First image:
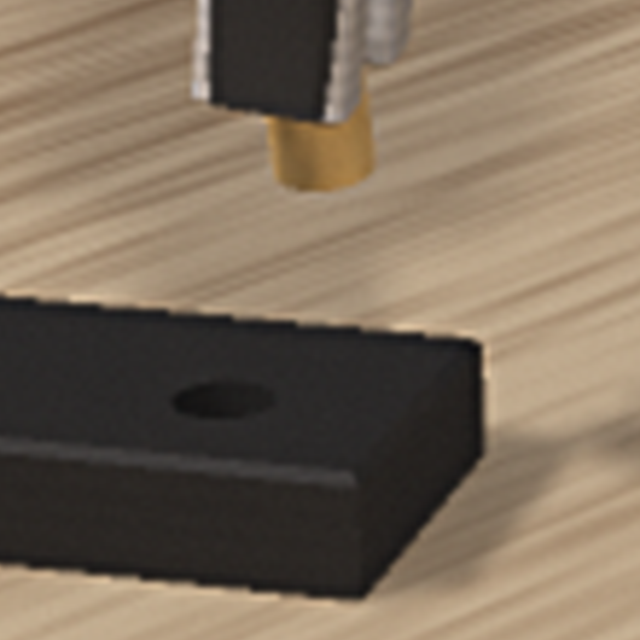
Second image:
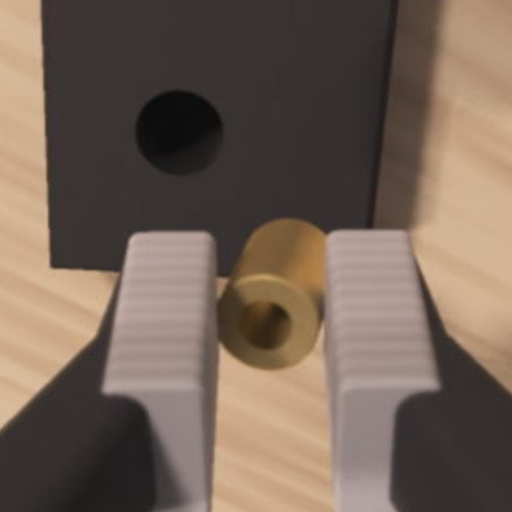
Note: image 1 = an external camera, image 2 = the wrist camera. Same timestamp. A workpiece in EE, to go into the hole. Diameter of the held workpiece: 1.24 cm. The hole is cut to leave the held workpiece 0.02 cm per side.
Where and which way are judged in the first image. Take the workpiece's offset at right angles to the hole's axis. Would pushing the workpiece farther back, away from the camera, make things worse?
Yes
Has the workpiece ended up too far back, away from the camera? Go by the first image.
Yes
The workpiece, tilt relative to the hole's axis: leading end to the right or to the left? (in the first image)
Right
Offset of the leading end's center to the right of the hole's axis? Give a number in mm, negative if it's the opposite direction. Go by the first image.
13.1
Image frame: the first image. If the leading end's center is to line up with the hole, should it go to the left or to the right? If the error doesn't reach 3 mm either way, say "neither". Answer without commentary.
Left
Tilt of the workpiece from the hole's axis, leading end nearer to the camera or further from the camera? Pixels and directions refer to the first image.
Further
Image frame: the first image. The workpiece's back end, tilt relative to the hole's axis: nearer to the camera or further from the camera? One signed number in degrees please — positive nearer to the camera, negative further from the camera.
9
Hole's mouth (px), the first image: (224, 400)
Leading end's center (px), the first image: (324, 167)
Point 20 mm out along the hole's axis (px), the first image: (216, 238)
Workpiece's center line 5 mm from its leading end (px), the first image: (319, 129)
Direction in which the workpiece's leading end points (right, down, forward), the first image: [0.09, 0.78, 0.62]
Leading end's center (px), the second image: (290, 263)
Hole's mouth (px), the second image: (179, 133)
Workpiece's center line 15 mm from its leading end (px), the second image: (270, 313)
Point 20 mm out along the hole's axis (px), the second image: (169, 185)
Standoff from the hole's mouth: 24.2 mm
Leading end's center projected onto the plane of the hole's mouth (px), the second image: (287, 193)
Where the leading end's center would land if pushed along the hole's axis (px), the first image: (331, 360)
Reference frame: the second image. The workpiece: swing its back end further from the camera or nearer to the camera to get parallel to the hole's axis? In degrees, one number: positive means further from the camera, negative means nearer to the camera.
1
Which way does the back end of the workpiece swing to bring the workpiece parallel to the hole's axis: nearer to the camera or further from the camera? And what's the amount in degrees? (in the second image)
Further, 1 degree
